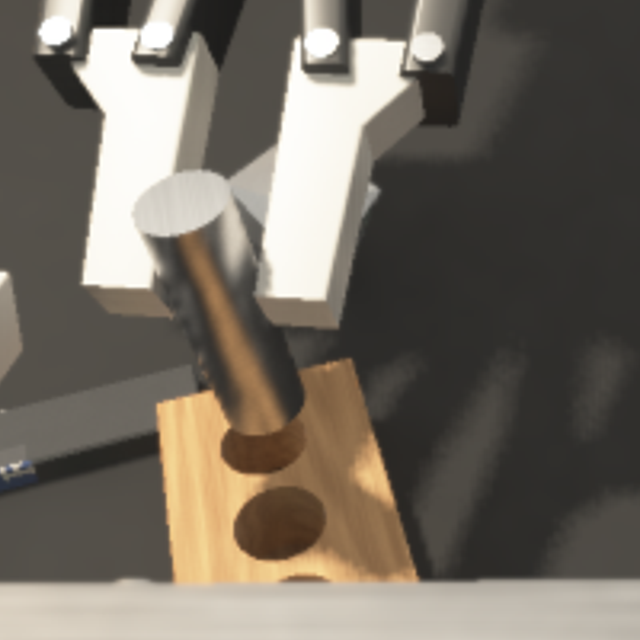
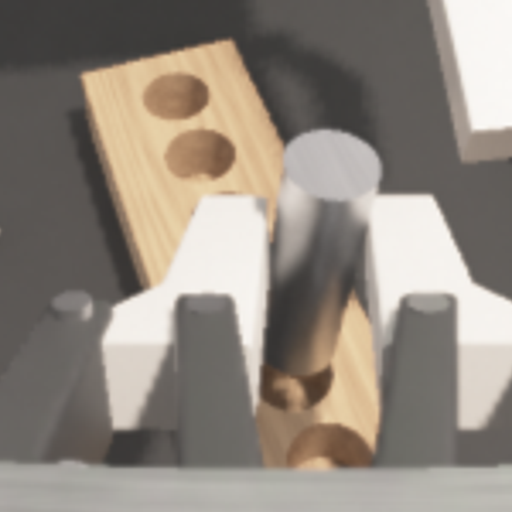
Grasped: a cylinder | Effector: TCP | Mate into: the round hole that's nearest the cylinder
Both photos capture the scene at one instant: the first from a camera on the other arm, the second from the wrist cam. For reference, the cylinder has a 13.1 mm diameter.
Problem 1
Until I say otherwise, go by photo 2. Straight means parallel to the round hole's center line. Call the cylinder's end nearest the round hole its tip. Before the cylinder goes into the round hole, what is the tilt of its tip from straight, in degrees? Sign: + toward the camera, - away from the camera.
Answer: +5°
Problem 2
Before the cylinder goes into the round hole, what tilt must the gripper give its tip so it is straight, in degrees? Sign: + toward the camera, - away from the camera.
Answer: -5°
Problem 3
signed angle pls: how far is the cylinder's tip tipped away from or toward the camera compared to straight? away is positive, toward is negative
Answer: -5°
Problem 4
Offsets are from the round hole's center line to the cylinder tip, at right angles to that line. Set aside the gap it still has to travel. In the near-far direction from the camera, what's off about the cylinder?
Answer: It's too near the camera.
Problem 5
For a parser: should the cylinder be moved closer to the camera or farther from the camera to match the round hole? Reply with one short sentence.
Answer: It should be moved farther from the camera.
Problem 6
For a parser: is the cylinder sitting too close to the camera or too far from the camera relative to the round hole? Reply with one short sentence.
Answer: It is too close to the camera.
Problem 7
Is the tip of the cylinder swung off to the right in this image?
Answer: No.
